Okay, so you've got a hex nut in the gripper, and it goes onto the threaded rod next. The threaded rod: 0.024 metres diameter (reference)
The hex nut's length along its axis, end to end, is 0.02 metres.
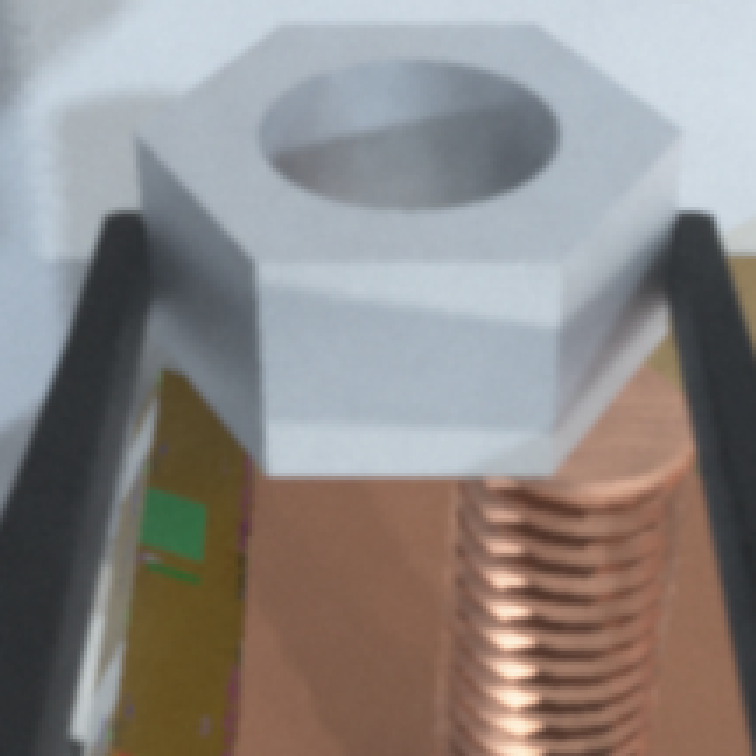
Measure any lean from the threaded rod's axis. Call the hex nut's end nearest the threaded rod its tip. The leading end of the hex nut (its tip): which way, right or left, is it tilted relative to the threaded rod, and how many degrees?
Right, 2°
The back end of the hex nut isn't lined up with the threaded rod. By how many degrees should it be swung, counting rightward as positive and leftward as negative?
+2°
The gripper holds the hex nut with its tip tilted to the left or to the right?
The tip is tilted to the right.
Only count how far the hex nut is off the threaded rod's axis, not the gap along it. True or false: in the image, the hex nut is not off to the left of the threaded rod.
False
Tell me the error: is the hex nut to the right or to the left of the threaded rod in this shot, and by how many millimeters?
To the left, 16 millimeters
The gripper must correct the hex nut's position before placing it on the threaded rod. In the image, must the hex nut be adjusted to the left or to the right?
To the right
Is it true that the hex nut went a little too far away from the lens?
No
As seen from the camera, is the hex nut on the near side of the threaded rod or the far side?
near
